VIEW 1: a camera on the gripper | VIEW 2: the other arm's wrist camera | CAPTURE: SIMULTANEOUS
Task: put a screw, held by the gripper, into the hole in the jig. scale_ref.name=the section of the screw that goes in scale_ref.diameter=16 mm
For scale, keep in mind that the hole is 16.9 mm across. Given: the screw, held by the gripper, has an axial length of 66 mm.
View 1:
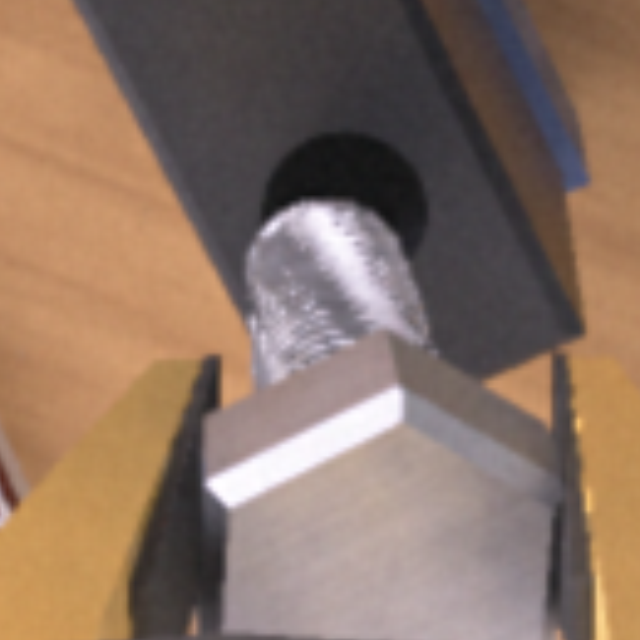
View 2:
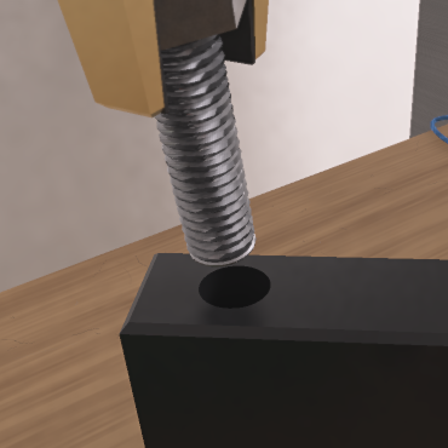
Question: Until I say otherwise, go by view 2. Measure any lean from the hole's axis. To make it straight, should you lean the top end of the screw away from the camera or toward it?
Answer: away
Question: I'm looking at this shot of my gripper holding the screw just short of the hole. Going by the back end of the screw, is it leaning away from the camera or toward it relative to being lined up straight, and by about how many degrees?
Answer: Toward the camera, 6°
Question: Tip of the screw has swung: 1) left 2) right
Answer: 2
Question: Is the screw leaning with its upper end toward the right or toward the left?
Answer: Its upper end is leaning toward the left.
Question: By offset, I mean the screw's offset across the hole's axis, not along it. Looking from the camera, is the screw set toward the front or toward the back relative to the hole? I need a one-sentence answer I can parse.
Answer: It is set toward the back.
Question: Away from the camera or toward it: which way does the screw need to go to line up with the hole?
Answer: toward
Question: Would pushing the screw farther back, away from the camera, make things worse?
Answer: Yes
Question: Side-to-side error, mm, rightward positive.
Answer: -2 mm
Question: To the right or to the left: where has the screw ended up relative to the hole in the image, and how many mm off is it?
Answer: To the left, 2 mm
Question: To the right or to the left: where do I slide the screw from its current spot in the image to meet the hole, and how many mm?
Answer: To the right, 2 mm
